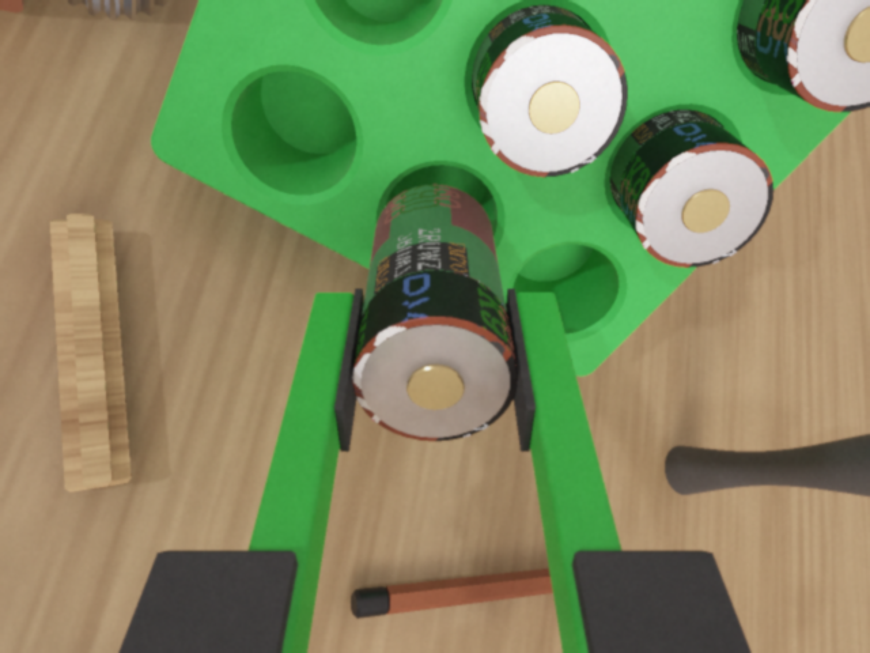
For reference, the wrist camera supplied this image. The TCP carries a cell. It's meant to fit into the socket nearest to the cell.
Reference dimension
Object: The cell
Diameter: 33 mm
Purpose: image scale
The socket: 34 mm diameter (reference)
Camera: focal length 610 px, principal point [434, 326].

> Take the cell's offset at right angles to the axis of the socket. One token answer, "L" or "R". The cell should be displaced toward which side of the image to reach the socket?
R
